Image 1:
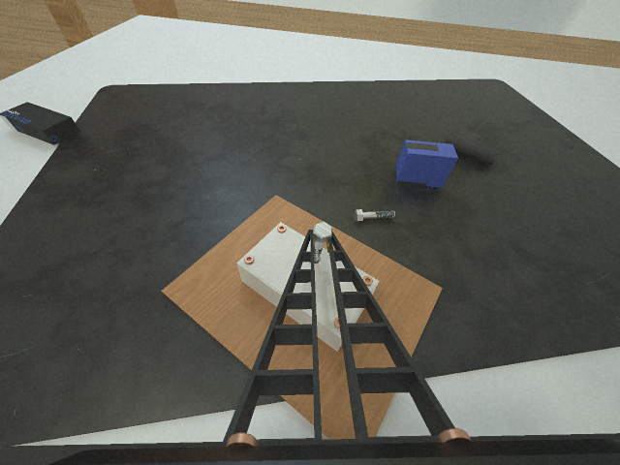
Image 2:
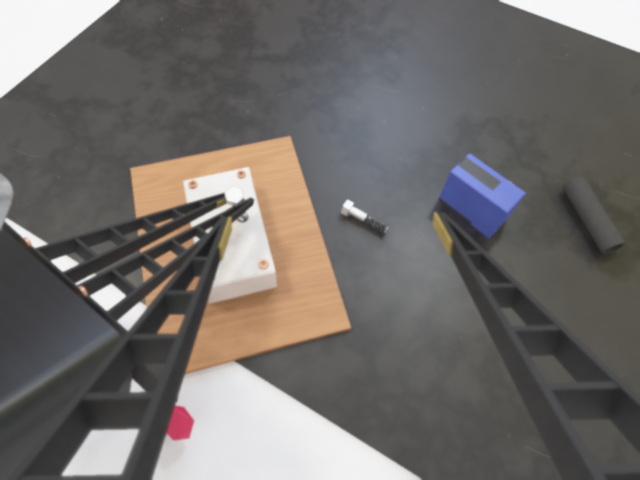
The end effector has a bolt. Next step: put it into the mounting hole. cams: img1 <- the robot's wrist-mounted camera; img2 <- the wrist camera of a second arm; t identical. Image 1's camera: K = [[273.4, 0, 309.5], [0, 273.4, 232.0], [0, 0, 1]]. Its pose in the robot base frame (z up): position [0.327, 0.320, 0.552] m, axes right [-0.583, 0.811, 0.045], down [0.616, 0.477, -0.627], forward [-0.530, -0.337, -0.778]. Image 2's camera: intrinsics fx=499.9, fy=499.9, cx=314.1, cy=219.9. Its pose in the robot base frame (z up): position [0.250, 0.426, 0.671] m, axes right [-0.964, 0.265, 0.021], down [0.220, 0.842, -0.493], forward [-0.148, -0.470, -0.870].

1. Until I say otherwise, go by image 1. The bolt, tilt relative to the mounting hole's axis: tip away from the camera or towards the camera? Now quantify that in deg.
away, 7°
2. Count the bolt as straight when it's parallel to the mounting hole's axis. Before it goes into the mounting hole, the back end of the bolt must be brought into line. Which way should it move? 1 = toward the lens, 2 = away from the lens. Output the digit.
2
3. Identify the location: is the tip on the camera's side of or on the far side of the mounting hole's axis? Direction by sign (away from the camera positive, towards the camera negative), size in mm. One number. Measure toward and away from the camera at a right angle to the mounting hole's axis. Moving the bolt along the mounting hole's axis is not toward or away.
-0.1
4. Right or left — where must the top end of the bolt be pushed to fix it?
It must be pushed to the left.
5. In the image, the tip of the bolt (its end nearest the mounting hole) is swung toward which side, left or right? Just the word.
left
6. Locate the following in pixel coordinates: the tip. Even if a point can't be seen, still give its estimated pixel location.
(314, 257)
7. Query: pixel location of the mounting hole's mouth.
(314, 258)
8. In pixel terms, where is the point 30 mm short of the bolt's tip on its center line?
(322, 231)
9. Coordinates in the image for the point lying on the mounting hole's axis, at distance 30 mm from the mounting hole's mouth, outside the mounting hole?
(317, 226)
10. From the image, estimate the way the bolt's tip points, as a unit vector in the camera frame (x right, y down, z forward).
[-0.13, 0.51, 0.85]
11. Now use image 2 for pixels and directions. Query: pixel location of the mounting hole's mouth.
(242, 217)
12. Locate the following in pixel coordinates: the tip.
(242, 216)
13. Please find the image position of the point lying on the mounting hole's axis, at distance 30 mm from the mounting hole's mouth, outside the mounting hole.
(236, 189)
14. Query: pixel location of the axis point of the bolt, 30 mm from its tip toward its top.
(234, 196)
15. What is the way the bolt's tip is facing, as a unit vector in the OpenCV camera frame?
[0.00, 0.35, 0.94]
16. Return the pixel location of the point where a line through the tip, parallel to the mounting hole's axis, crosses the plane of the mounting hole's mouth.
(242, 217)
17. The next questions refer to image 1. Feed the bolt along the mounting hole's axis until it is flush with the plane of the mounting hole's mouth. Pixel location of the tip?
(314, 258)
